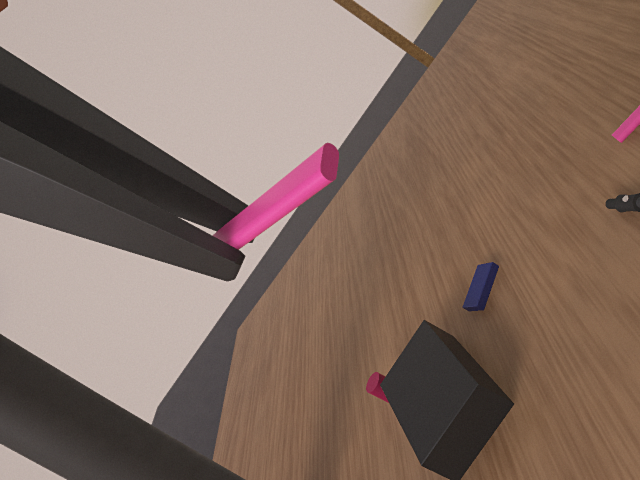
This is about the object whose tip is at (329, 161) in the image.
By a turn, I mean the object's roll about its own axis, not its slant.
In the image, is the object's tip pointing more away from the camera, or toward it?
toward
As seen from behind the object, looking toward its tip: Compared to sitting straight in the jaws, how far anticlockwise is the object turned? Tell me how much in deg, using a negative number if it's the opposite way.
-12
